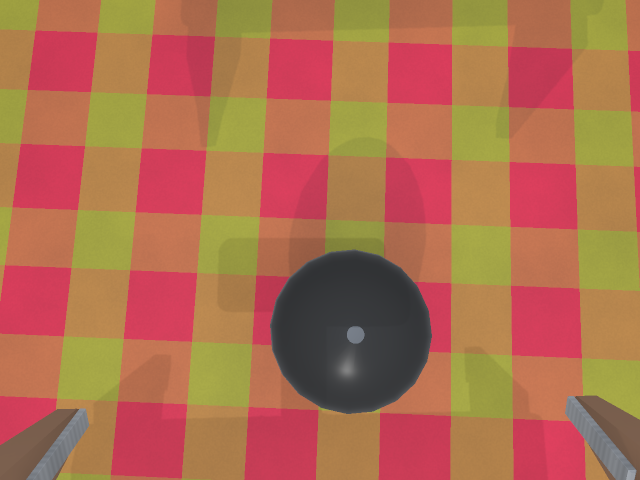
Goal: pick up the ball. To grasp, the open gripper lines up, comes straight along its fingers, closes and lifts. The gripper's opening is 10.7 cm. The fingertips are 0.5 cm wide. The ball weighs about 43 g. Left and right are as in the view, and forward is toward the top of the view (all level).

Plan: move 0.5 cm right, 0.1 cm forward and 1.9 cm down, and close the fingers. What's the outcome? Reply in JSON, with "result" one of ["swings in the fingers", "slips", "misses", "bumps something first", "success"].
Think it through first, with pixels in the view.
Open fingertips: (142, 395) and (547, 385)
Their height above the table: 5.3 cm
Way in: clear.
Between the pads: nothing. They close 0.5 cm short of it.
Answer: {"result": "misses"}

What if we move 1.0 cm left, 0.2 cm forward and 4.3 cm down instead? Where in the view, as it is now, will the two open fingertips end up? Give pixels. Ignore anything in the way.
(125, 377) and (464, 368)
